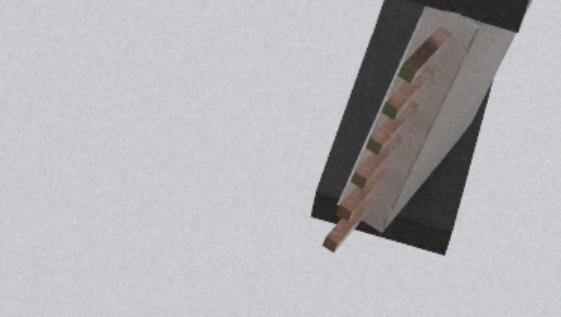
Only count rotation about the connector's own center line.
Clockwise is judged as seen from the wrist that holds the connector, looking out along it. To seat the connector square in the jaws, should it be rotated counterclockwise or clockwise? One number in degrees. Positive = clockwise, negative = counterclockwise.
4
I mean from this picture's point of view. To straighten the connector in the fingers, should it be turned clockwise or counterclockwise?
counterclockwise
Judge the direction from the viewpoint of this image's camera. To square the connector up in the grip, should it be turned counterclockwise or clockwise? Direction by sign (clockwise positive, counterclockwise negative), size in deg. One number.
-4
